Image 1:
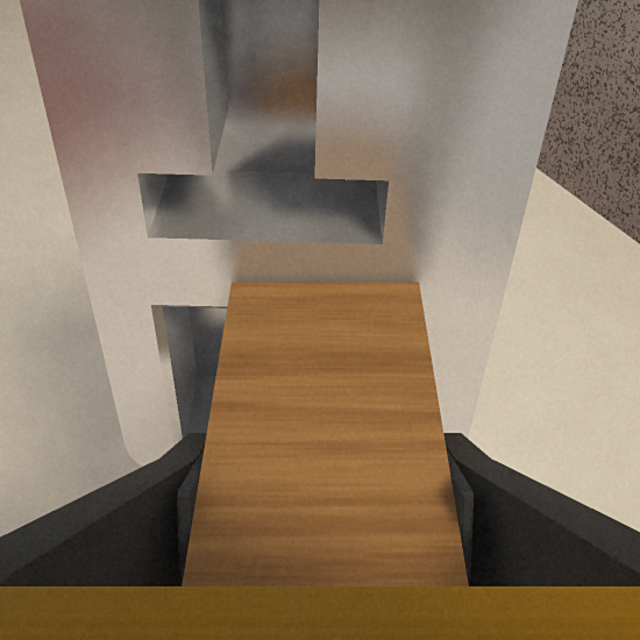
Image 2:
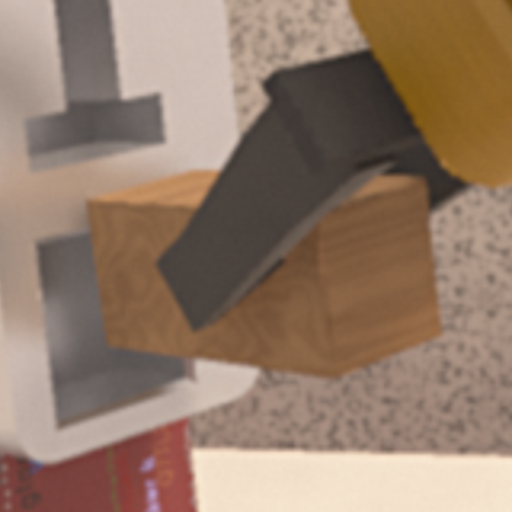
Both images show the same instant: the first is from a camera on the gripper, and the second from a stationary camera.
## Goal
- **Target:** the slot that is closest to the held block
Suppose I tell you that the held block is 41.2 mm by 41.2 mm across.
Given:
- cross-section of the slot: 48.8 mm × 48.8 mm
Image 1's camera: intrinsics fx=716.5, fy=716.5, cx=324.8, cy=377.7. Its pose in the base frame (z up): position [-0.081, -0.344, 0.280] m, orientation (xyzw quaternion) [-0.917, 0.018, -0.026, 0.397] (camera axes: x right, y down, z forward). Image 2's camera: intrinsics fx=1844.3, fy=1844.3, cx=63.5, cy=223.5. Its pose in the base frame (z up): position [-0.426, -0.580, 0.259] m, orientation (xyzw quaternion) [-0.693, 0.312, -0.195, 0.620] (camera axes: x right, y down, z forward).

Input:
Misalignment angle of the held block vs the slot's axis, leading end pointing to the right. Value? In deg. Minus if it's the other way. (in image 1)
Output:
0.0
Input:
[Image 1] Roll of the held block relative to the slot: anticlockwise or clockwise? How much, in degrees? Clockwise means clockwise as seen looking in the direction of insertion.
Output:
anticlockwise, 1.9°
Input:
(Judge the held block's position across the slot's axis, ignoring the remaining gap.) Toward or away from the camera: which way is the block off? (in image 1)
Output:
Toward the camera
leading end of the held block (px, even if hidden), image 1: (325, 350)
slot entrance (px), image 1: (269, 390)
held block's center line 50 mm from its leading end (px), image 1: (325, 524)
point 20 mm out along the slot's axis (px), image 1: (264, 450)
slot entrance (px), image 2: (118, 315)
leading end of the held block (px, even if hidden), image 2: (149, 255)
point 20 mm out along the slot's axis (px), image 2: (167, 321)
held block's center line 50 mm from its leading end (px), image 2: (278, 267)
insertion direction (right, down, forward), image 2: [-0.63, -0.05, 0.77]
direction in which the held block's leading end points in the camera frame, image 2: [-0.63, -0.05, 0.77]
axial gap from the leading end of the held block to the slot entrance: 0.2 mm
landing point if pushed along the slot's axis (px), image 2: (149, 255)
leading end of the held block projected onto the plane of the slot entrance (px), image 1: (325, 350)
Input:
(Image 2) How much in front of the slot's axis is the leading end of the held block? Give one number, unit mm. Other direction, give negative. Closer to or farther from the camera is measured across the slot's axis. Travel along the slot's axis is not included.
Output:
-9.0
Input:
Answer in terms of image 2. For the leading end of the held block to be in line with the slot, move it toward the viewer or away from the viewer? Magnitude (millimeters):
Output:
toward, 9.0 mm
